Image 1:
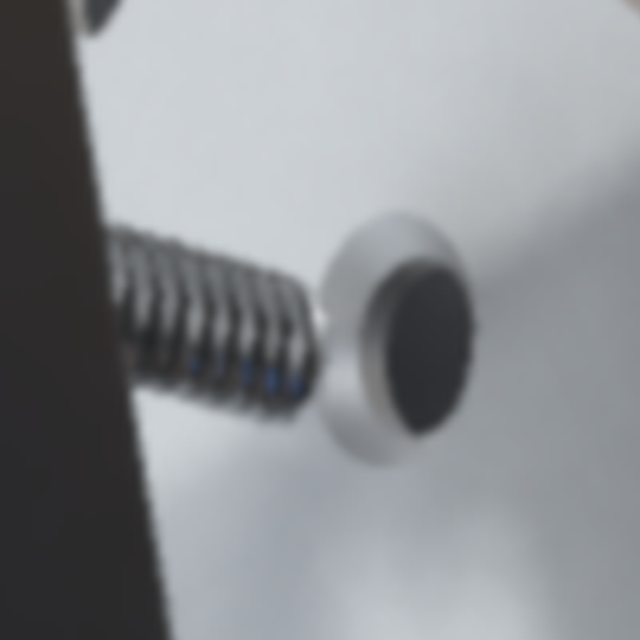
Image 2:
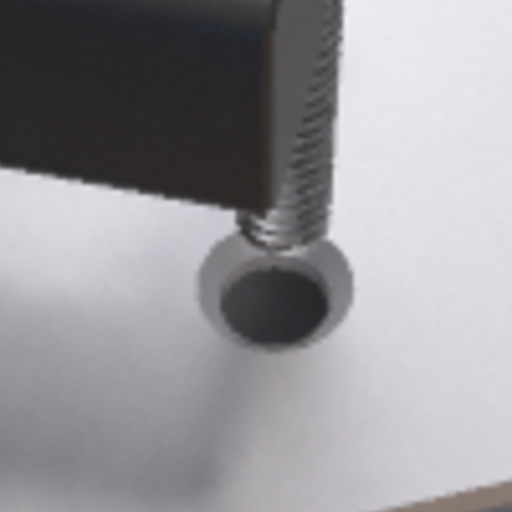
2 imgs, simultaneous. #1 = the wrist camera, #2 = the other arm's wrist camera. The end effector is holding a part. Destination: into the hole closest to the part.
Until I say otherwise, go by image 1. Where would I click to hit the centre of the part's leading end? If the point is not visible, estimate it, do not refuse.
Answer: (286, 351)

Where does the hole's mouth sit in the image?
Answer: (388, 337)

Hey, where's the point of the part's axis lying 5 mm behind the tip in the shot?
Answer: (185, 322)

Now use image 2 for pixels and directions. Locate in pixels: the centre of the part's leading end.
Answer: (283, 221)

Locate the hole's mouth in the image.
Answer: (275, 286)

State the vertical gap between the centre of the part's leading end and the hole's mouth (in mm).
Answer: 3.1

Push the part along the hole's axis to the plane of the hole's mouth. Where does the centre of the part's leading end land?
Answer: (282, 251)

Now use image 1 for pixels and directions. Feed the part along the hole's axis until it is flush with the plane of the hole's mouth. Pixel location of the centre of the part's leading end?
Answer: (346, 370)

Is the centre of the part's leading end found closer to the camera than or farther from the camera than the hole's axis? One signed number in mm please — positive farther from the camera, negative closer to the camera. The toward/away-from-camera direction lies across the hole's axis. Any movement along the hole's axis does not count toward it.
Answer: 2.1

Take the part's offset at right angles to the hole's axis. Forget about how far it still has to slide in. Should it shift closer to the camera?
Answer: Yes

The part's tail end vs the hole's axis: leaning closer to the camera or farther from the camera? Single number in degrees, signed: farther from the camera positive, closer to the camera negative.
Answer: 1

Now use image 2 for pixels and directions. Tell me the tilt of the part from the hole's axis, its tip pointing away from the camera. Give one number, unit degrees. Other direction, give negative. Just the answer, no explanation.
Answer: -2
